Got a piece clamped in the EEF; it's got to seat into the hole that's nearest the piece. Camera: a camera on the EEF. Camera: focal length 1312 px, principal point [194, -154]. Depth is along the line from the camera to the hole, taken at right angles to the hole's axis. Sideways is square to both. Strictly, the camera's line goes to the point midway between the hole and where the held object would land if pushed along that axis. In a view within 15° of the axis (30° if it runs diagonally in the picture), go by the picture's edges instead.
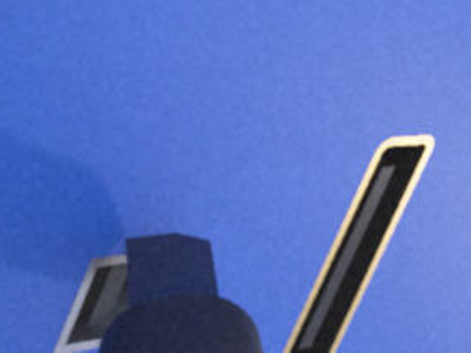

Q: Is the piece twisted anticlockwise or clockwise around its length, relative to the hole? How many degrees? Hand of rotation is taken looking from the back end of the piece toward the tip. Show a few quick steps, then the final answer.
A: Across its tip, its midline runs from [129, 276] to [212, 266]
Matched to the hole, that would run from [132, 259] to [209, 282]
So it's rolled about 26° anticlockwise
Final answer: Anticlockwise, 26°

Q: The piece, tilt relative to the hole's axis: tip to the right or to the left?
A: Right

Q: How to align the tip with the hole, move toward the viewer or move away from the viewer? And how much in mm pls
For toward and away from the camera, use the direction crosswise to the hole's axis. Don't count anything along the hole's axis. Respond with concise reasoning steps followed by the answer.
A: Tip at [171, 271], hole at [114, 300]
Gap along the axis ≈ 2.7 mm
Pushed straight in, it lands at [154, 251]
Its miss has a component of 8.9 px toward the viewer
Scale that way ≈ 6.47 px/mm
Offset = 8.9 / 6.47 = 1.4 mm
Final answer: Away, 1.4 mm

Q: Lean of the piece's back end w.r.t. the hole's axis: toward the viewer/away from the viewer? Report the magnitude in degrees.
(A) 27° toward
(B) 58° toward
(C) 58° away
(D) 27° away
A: A

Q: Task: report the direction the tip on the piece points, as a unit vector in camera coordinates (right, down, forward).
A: [-0.08, -0.30, 0.95]

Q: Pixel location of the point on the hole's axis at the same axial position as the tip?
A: [131, 321]

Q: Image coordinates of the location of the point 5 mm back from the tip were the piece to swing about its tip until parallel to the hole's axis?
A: [204, 309]
